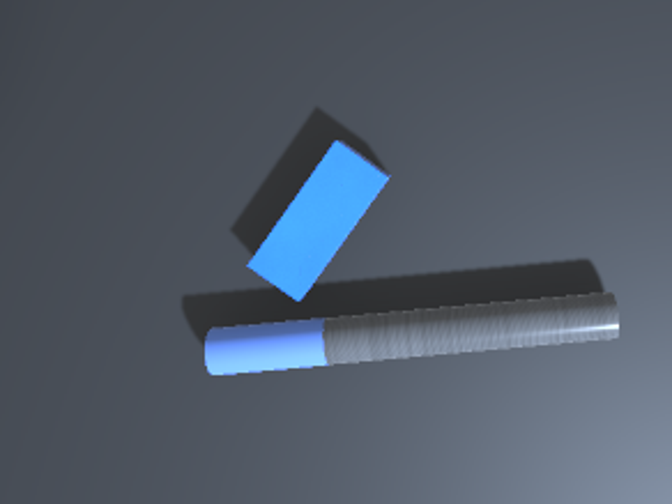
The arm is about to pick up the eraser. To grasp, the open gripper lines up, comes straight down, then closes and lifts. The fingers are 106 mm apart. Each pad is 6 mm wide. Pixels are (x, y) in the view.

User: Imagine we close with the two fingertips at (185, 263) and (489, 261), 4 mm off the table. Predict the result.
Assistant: It's held firmly, and lifts cleanly.
